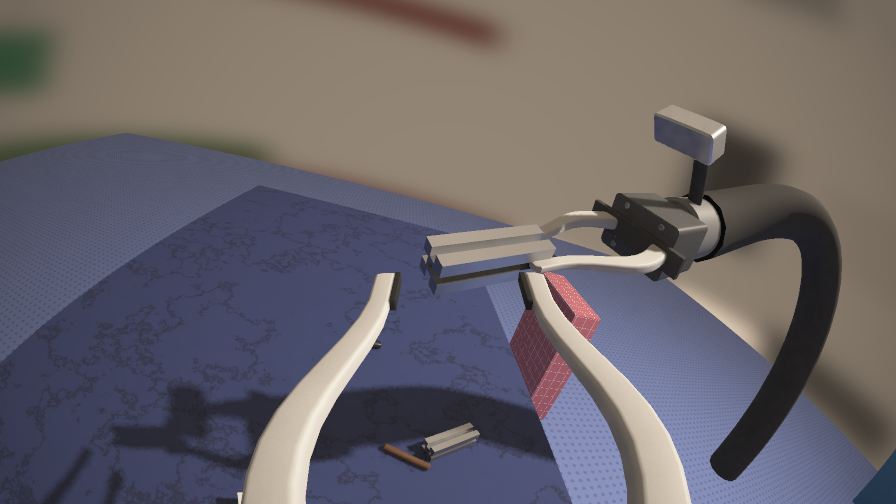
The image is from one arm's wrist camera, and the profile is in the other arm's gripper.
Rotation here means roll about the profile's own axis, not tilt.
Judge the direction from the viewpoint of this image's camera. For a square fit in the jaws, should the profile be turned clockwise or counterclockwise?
counterclockwise

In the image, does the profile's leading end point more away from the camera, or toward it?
toward

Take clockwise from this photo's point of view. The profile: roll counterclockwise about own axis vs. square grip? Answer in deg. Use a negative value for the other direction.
-12

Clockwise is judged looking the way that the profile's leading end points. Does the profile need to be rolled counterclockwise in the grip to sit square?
no
